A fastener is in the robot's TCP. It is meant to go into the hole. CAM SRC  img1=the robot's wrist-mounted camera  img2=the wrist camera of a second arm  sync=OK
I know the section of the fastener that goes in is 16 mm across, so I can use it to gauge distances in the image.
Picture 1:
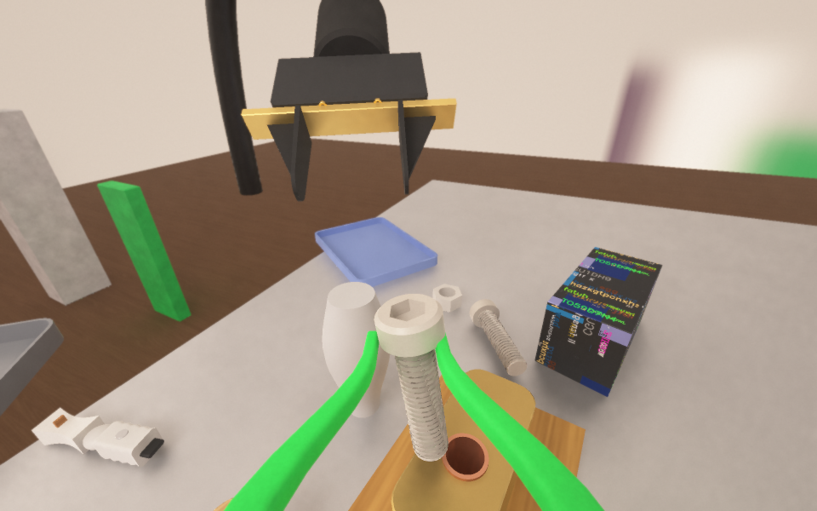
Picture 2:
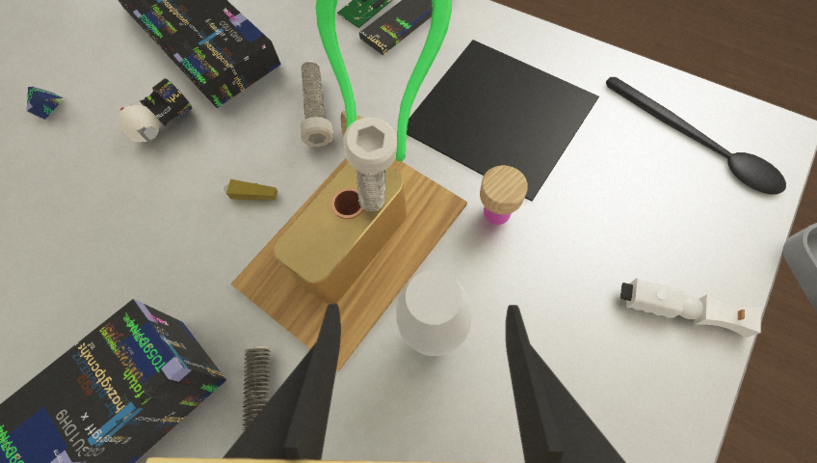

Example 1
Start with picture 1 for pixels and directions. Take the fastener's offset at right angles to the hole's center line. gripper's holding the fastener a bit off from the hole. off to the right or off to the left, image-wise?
to the left

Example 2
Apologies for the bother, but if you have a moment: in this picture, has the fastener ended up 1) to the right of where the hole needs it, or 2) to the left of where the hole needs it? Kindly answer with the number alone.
2

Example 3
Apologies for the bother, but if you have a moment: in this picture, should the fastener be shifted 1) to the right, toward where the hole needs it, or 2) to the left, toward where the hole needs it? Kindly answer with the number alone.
1

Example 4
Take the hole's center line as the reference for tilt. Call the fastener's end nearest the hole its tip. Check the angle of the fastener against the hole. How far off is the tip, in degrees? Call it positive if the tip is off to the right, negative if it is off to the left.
+7.9°

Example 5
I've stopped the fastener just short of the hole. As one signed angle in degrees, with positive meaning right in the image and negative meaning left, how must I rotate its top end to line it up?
7.9°

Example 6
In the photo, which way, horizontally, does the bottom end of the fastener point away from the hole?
Right

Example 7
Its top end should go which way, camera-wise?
Toward the camera.

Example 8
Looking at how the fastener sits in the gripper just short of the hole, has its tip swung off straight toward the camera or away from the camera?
Its tip has swung 3.0° toward the camera.
